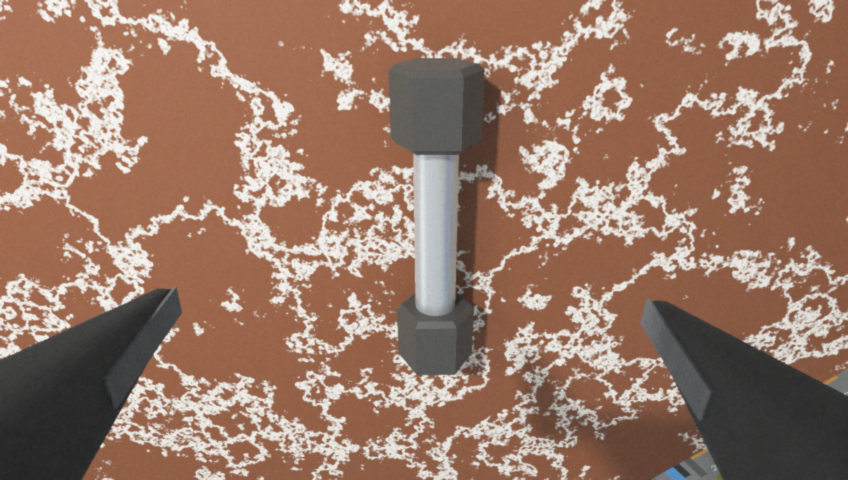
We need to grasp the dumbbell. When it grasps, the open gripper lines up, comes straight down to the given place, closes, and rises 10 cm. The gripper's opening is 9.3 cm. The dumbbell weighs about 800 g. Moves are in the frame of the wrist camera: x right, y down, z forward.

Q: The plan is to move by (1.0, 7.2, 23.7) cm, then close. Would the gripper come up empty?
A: Yes.

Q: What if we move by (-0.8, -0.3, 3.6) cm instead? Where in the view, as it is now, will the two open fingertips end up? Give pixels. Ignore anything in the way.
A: (212, 275) and (558, 283)

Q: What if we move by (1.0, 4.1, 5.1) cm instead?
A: (294, 418) and (607, 425)
